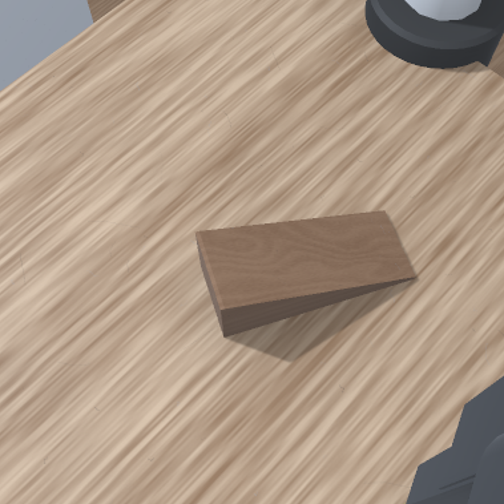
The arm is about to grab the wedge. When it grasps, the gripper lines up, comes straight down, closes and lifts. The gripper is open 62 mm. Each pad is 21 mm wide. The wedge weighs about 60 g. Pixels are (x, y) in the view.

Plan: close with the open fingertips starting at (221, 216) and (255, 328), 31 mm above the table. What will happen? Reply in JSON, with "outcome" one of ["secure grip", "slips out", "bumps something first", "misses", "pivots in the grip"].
{"outcome": "secure grip"}
